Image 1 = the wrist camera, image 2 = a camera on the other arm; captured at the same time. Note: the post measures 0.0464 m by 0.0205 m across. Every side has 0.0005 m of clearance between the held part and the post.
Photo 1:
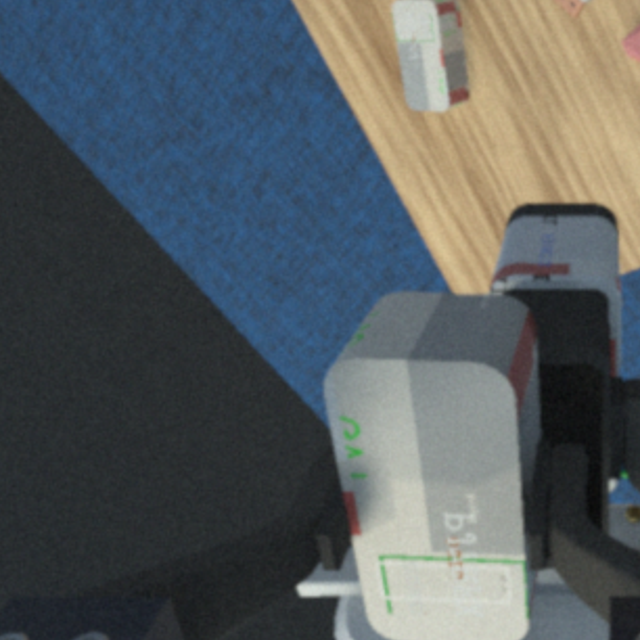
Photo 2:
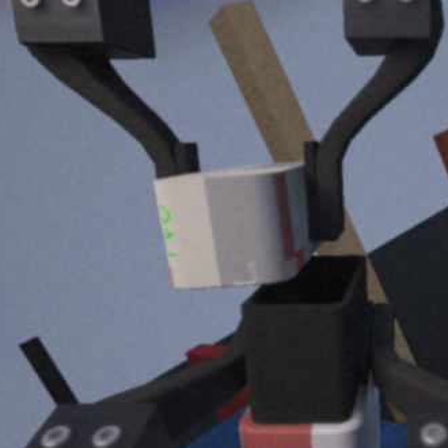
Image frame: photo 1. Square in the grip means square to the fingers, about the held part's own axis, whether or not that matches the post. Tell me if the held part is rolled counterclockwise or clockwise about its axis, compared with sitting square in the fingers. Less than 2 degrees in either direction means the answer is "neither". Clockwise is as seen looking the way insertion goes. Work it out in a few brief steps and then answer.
Across its leading end, its midline runs from [388, 432] to [540, 438]
Square in the fingers, that would run from [388, 432] to [540, 438]
So it's rolled about 0°
Answer: neither

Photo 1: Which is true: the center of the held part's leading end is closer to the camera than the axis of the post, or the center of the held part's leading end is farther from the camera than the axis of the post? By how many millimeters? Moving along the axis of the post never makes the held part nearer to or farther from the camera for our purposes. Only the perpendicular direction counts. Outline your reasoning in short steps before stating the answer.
Photo 1: leading end at [464, 435], post at [551, 467]
Photo 2: leading end at [262, 258], post at [313, 277]
Let g be the gap along the axis, d the offset away from photo 1's camera, and s the offset to the right in photo 1
s ≈ -15.2 mm
In photo 1 it looks -4.2 mm out along the axis: 0.59 g + 0.81 d + 0.07 s = -4.2
In photo 2 it looks 5.3 mm out along the axis: 0.97 g - 0.23 d - 0.09 s = 5.3
Solving: g = 2.7 mm, d = -5.8 mm
Answer: 5.8 mm closer

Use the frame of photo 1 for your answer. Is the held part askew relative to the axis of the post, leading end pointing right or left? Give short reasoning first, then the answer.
Leading end at [464, 435]
20 mm back along its center line: [436, 512]
If it were straight, that would be at [445, 512]
The difference has a component of 8.4 px left
At about 7.05 px/mm, that's 8.4 / 7.05 = 1.2 mm
Its tail end leans asin(1.2 / 20) = 3° that way, so its leading end points right
Answer: right

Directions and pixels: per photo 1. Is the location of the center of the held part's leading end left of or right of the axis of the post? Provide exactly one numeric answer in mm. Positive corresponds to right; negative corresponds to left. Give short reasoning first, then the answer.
Leading end at [464, 435], post at [551, 467]
Gap along the axis ≈ 2.6 mm
Pushed straight on, it lands at [466, 426]
Its miss has a component of 89.8 px left
Scale that way ≈ 5.92 px/mm
Offset = 89.8 / 5.92 = 15.2 mm
Answer: -15.2
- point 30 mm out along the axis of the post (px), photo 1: [540, 592]
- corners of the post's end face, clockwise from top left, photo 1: [482, 348], [611, 348], [609, 568], [499, 568]
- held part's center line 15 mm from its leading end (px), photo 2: [253, 195]
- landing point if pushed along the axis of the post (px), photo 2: [263, 268]
